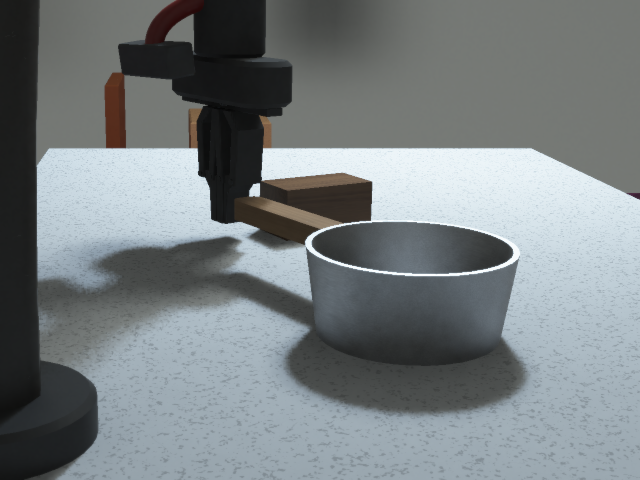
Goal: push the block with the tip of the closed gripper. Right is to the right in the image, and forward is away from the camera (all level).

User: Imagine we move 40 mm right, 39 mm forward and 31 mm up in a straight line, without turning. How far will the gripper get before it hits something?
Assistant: About 24 mm
